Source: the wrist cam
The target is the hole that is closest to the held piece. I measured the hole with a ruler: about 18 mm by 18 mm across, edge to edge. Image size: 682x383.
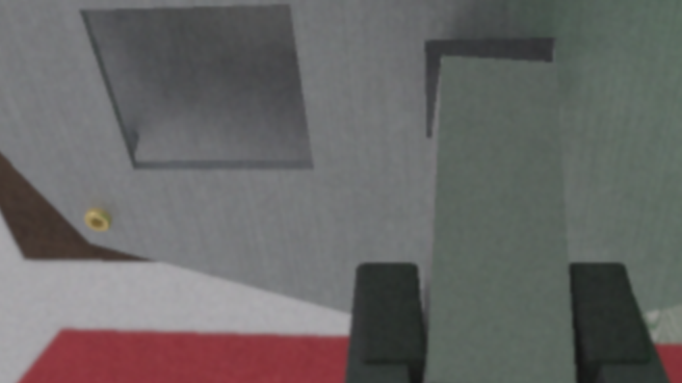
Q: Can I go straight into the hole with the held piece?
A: No. Roll the held piece 6.1 deg anticlockwise, as seen from its tail end. Then push it straight in.
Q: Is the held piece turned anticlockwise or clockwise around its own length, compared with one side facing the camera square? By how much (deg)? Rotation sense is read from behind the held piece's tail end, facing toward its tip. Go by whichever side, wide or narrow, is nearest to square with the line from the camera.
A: clockwise, 7.9 deg
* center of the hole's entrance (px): (487, 91)
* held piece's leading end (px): (491, 102)
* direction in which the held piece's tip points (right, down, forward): [0.10, -0.81, 0.58]
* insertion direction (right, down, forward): [0.11, -0.80, 0.59]
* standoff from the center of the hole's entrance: 0.002 m
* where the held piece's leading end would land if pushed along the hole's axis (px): (491, 92)
